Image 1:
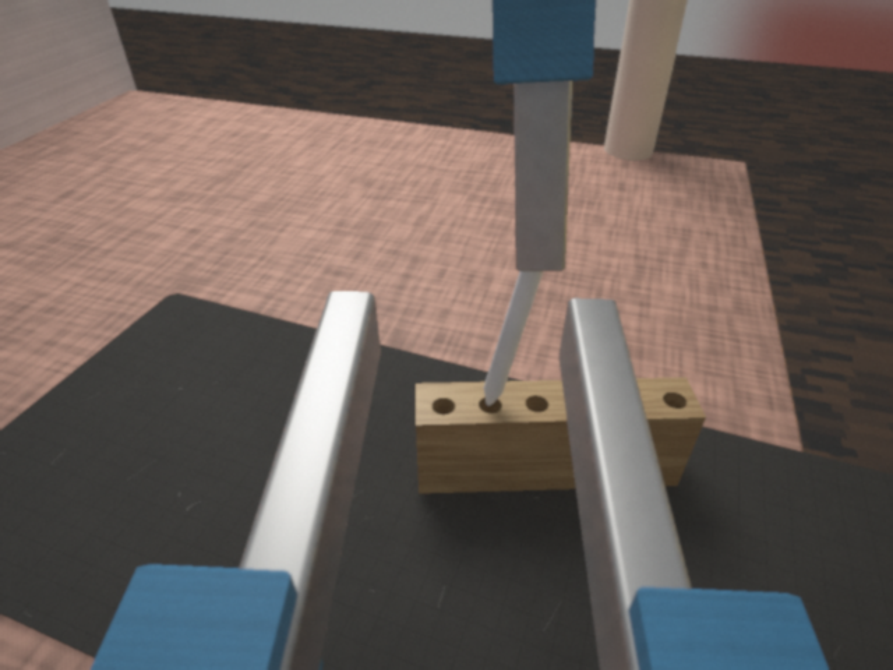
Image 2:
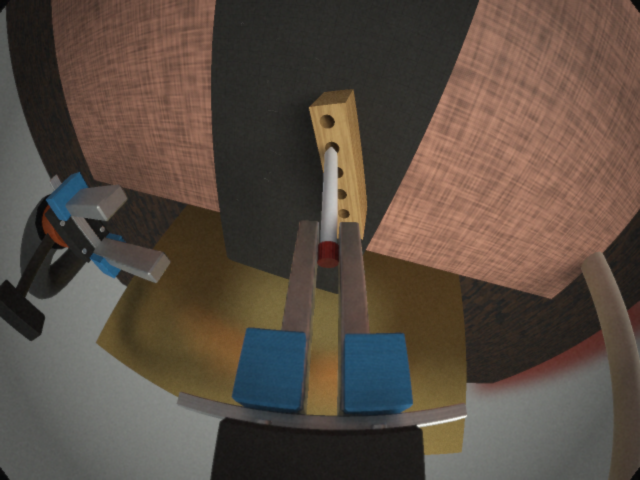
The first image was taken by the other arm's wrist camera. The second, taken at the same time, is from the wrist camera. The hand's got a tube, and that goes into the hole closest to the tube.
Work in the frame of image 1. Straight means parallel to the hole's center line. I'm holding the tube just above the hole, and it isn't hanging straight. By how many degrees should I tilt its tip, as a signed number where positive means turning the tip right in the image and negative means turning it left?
11°
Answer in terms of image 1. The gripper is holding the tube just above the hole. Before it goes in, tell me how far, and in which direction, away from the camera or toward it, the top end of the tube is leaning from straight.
10 degrees, away from the camera
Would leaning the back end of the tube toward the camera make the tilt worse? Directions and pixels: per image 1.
No
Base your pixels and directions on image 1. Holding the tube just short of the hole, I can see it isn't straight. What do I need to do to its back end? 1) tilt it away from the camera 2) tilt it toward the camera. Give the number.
2
